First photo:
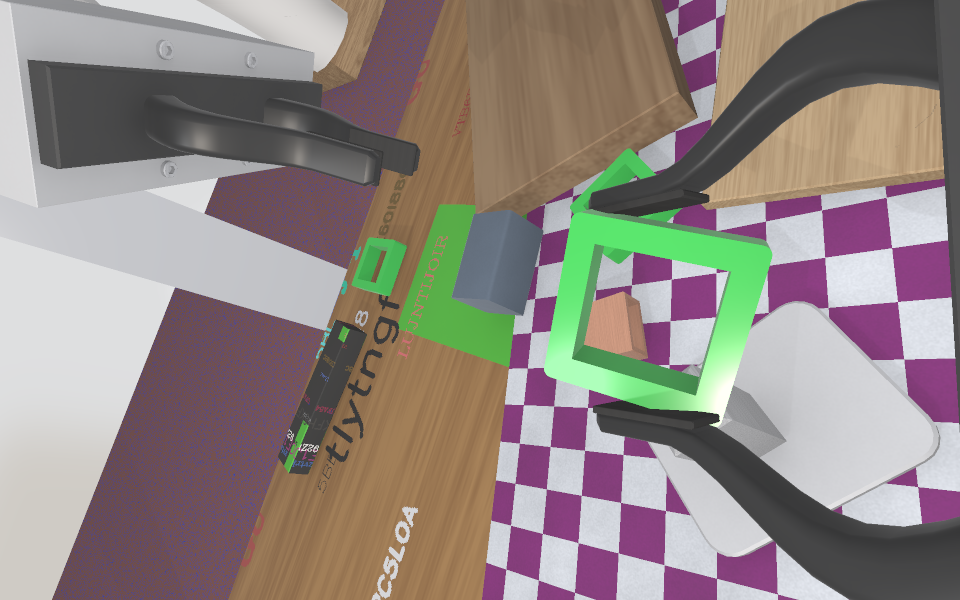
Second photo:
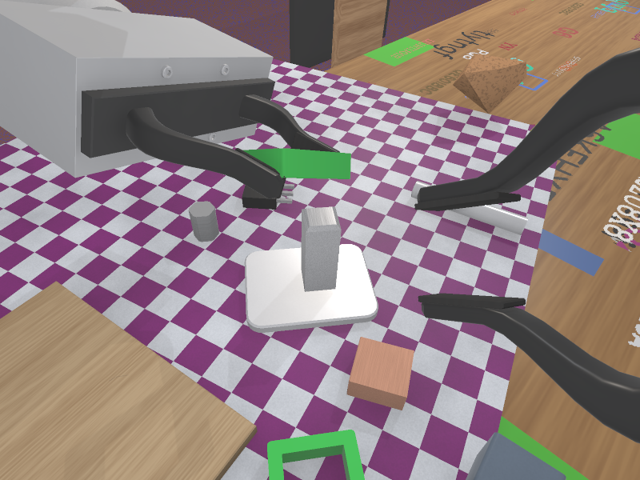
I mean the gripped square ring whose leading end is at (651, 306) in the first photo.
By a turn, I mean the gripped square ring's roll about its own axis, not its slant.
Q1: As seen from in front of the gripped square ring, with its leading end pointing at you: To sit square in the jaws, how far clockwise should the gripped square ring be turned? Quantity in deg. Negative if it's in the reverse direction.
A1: +17
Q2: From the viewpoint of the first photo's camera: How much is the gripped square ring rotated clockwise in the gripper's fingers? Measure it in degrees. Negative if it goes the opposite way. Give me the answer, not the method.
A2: +17
